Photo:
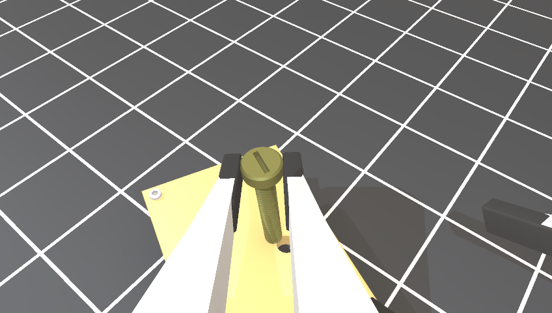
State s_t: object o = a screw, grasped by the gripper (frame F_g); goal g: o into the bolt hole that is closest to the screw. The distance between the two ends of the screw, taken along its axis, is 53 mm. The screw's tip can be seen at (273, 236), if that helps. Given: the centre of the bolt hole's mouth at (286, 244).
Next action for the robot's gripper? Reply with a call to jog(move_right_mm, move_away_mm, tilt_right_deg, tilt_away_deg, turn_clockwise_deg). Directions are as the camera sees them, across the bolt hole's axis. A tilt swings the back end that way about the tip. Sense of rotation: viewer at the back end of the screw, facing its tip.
jog(5.7, -3.4, 5, 2, 0)
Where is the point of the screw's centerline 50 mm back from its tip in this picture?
(262, 167)
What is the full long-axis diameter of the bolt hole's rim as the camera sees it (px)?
19 px
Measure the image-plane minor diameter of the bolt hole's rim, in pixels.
17 px
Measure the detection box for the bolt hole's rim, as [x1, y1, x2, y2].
[276, 235, 295, 252]
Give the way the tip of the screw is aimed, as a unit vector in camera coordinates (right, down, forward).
[0.08, 0.63, 0.77]
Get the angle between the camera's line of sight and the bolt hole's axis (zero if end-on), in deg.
30°
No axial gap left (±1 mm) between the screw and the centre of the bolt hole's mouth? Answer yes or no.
yes
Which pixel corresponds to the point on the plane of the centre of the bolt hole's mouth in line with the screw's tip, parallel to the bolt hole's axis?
(273, 236)
